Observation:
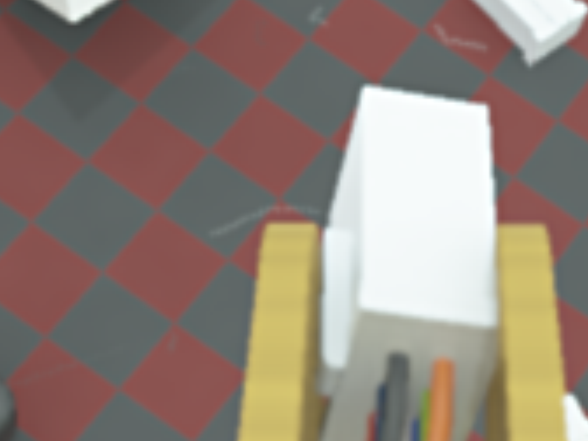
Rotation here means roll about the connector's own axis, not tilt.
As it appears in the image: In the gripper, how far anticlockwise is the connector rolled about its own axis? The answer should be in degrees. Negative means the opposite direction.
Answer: -12.4

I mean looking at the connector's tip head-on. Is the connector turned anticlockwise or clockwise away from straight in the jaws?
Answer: anticlockwise
